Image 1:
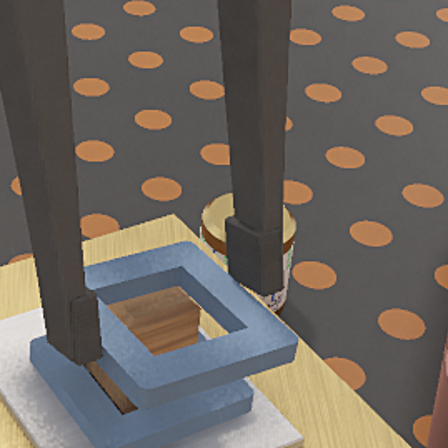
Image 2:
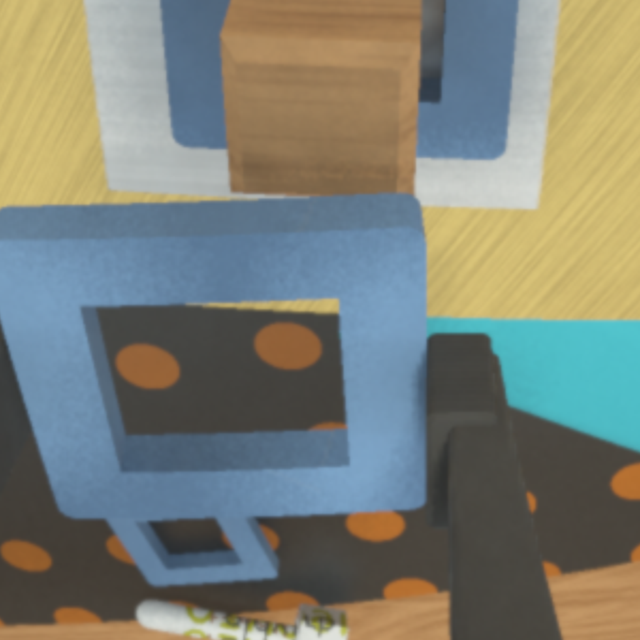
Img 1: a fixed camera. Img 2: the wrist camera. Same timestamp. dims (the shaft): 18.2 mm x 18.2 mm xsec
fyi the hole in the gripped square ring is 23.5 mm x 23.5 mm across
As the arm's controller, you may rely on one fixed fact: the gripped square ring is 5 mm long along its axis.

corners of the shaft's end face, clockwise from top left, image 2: [236, 62], [400, 69], [396, 197], [244, 191]
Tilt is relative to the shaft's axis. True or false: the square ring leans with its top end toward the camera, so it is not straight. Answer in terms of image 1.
False
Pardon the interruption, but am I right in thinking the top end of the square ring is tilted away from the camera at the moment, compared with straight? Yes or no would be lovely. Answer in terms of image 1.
Yes
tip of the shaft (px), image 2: [319, 132]
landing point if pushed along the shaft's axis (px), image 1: [162, 361]
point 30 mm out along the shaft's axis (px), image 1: [154, 181]
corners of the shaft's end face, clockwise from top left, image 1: [101, 280], [156, 263], [191, 300], [134, 319]
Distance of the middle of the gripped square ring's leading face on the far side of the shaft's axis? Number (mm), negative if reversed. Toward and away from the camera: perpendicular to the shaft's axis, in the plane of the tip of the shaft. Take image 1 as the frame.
-22.8
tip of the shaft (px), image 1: [145, 290]
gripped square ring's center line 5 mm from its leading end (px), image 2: [221, 391]
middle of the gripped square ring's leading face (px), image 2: [223, 354]
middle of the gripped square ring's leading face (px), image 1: [165, 329]
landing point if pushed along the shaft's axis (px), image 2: [235, 295]
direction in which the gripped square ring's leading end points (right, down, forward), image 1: [-0.10, 0.90, 0.43]
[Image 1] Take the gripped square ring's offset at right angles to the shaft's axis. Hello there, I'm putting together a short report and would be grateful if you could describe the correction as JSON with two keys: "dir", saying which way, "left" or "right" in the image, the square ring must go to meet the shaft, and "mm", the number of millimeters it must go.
{"dir": "left", "mm": 4.9}
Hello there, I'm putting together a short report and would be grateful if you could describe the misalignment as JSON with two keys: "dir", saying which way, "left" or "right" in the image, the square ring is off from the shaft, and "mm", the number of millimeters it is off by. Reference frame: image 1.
{"dir": "right", "mm": 4.9}
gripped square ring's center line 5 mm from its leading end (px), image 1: [168, 309]
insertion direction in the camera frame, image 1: [-0.02, 0.87, 0.49]
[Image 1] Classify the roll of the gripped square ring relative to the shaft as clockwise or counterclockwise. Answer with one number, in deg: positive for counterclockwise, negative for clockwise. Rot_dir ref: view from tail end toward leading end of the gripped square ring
2.2
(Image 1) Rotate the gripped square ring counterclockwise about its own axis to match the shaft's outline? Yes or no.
no
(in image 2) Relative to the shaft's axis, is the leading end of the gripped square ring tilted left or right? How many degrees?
5.2° left
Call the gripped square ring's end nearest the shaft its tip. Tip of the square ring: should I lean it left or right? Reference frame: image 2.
Right.
